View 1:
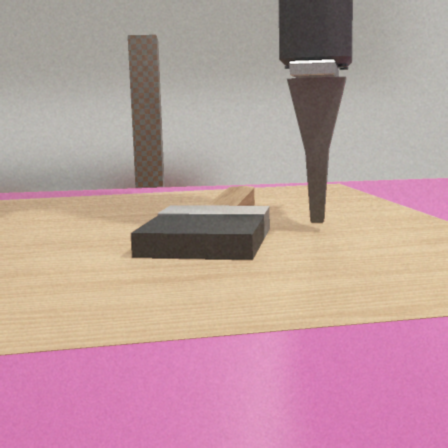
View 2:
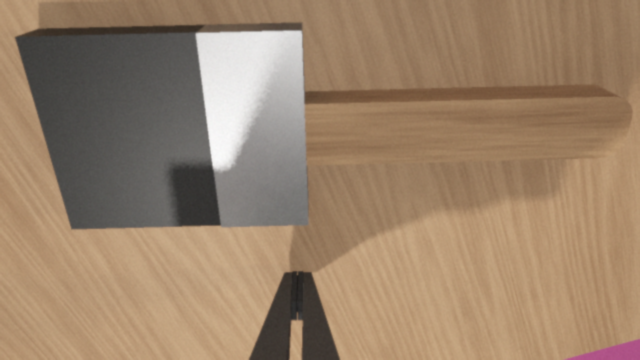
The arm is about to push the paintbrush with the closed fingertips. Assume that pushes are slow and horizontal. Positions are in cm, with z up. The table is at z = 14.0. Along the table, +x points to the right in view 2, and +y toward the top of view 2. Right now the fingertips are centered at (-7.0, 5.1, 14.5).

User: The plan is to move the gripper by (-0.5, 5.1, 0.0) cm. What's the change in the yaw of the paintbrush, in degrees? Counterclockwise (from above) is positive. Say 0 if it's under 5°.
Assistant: 0
